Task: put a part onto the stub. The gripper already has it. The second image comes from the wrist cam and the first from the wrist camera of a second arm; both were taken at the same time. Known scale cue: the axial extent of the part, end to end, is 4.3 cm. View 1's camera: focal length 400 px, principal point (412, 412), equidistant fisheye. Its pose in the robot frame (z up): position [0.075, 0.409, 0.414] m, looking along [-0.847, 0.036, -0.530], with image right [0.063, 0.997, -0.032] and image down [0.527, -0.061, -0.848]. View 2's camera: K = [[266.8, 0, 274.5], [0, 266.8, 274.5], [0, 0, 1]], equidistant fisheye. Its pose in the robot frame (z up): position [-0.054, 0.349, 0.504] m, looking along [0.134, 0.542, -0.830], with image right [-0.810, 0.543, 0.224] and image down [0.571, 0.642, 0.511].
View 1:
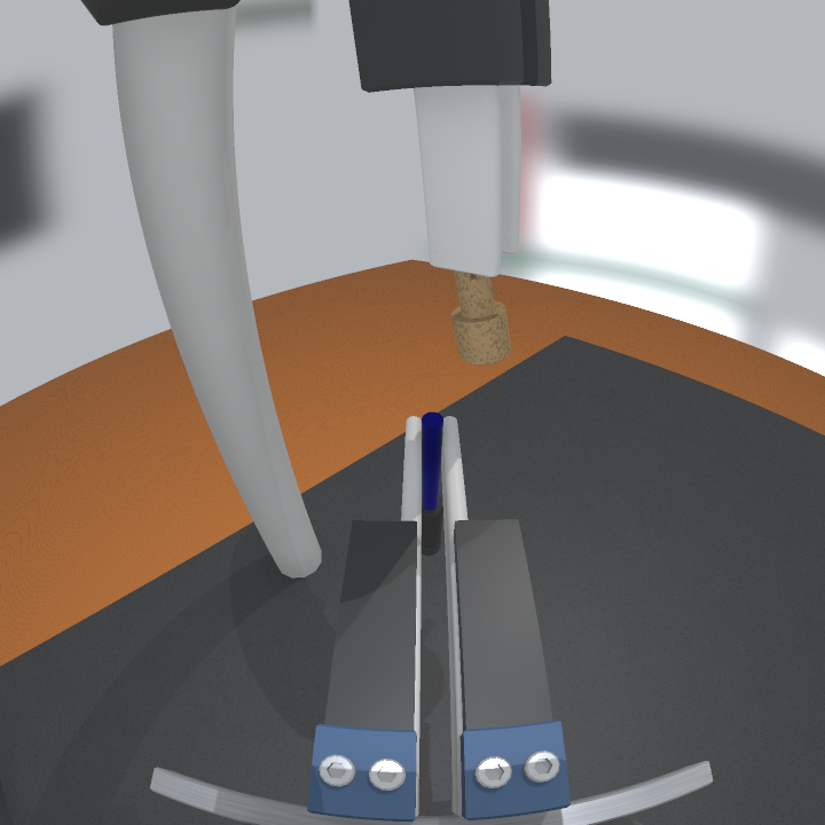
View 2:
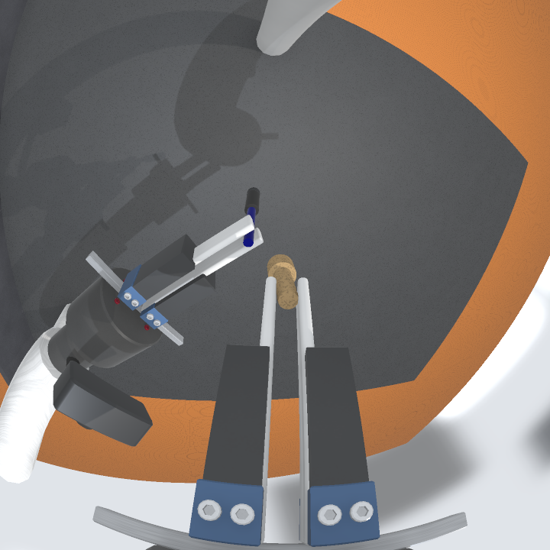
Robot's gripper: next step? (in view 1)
Swing the part's rear end 13.4 degrees right and 8.0 degrees toward the camera, pivoting on its leading end. Move the part 15 mm left and 16 mm toward the camera. Then slide it straight on.
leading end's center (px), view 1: (485, 351)
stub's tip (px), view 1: (432, 419)
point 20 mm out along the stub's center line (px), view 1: (433, 369)
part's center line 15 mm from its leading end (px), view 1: (478, 307)
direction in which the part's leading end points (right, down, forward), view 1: [0.23, 0.79, 0.57]
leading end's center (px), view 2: (280, 266)
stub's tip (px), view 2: (248, 242)
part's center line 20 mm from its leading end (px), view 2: (283, 279)
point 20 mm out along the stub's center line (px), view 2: (246, 260)
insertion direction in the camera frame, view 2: [-0.03, -0.63, 0.78]
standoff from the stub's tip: 16 mm
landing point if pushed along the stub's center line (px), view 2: (279, 252)
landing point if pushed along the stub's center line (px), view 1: (480, 389)
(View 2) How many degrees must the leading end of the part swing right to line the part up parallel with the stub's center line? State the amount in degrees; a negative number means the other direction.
2.0
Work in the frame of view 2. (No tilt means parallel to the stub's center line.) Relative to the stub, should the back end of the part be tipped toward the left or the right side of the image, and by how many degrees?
Toward the left side, 2.0 degrees
